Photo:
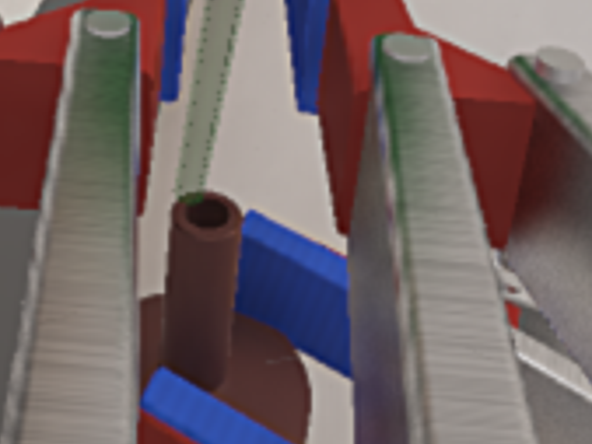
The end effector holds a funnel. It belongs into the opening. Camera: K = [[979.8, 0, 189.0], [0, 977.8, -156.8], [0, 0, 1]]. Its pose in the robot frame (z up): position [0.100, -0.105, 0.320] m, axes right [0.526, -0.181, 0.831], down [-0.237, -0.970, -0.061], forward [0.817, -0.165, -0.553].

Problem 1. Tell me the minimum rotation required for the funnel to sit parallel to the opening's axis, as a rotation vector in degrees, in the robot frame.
[-6, 0, 0]
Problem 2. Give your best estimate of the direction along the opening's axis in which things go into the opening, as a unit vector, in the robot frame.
[0.00, -0.96, -0.29]
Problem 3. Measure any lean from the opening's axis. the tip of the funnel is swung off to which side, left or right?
left
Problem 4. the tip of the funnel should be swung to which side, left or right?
right
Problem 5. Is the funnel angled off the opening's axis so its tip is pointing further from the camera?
Yes
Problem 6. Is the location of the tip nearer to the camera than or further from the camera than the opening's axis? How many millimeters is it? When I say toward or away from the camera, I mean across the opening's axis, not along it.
Nearer, 4.8 mm
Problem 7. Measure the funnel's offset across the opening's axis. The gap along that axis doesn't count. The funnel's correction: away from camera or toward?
Away from the camera.
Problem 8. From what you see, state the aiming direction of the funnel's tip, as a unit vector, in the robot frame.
[0.01, -0.92, -0.38]
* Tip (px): (188, 193)
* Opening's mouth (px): (206, 212)
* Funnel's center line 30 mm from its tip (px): (217, 40)
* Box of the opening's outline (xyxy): [183, 197, 230, 229]
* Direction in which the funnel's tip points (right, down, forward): [-0.15, 0.92, 0.37]
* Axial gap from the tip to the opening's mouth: 7.3 mm
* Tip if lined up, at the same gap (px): (210, 177)
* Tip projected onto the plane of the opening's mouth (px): (185, 230)
